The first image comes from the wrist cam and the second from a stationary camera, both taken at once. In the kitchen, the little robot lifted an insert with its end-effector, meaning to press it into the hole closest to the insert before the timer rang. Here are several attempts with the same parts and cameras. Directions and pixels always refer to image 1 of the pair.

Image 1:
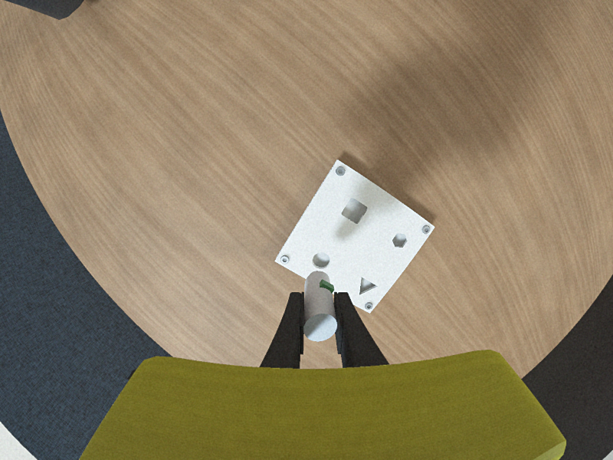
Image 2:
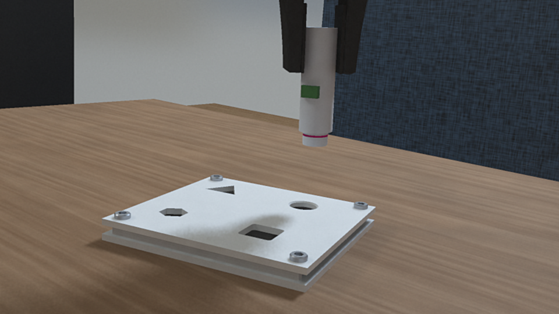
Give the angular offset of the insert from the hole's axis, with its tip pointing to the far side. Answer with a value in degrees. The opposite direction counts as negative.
0
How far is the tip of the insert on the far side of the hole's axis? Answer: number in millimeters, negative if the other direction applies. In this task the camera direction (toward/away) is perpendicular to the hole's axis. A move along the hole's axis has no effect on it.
0.3
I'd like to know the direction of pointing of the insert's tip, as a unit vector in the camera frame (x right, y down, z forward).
[0.00, -0.28, 0.96]

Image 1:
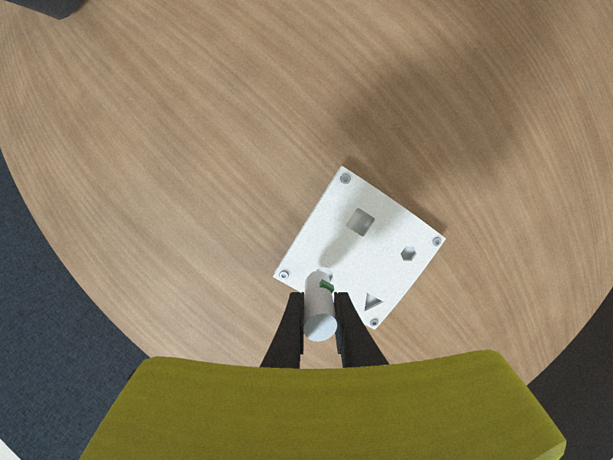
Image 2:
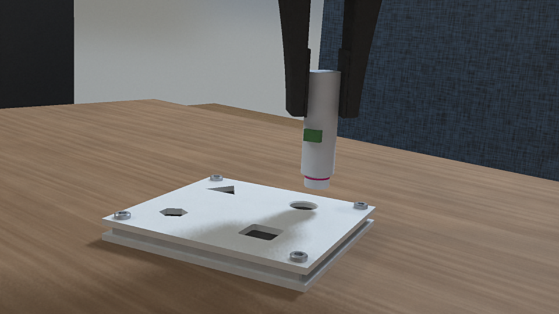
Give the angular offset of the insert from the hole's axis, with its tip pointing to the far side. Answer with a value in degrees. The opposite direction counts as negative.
0
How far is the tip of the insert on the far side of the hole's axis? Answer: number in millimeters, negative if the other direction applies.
-3.5
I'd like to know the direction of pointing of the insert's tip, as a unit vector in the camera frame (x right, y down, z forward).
[0.00, -0.28, 0.96]
